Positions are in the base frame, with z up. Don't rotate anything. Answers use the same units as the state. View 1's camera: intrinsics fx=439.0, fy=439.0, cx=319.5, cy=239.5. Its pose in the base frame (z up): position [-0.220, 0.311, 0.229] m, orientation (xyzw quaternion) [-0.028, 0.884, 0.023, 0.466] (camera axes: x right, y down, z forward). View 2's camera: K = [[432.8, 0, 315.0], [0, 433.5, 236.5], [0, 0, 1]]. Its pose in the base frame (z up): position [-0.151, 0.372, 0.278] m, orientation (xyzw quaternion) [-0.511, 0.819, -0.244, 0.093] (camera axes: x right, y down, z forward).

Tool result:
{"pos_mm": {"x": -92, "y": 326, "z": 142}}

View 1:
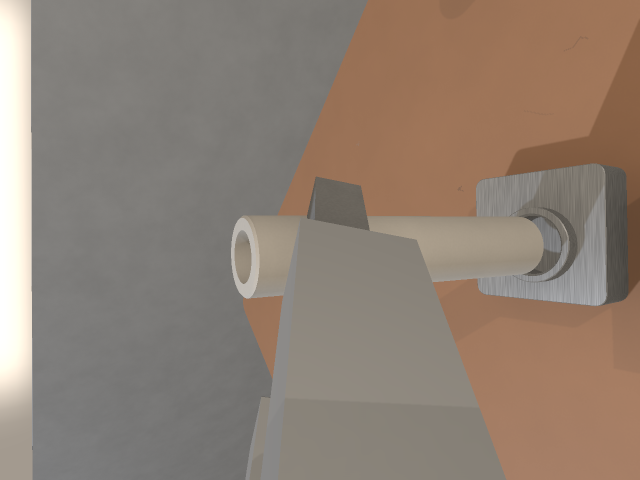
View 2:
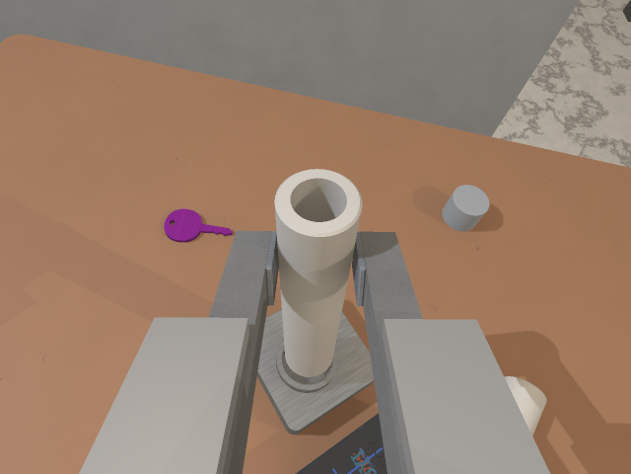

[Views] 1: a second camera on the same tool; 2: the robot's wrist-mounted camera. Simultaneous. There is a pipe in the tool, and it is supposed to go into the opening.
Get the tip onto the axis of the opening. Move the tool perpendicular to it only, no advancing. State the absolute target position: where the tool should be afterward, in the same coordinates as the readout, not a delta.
{"x": -92, "y": 326, "z": 142}
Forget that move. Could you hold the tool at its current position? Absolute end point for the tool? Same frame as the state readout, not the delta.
{"x": -92, "y": 326, "z": 142}
